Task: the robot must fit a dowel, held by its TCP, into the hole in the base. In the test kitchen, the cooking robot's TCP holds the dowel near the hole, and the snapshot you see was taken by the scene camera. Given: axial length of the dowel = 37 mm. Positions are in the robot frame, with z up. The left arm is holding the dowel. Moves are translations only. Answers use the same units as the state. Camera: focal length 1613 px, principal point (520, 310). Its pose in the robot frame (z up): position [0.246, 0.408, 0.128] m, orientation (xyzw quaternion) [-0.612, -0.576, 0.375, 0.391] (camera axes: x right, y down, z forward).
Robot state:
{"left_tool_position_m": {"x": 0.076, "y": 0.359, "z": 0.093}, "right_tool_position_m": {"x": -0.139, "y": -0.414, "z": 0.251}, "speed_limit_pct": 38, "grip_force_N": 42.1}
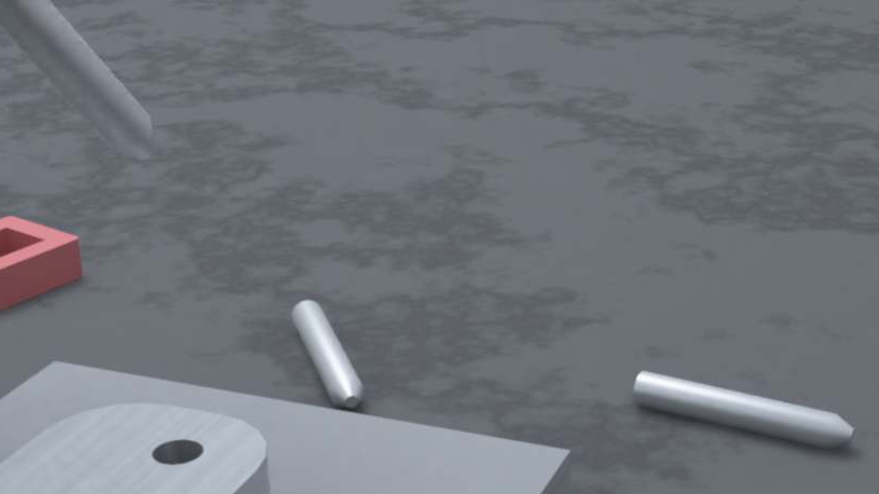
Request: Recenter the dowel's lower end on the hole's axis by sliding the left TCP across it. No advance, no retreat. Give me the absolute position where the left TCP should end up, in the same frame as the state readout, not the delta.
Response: {"x": 0.074, "y": 0.358, "z": 0.093}

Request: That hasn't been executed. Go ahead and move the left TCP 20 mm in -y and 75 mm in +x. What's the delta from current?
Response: {"x": 0.075, "y": -0.020, "z": 0.000}
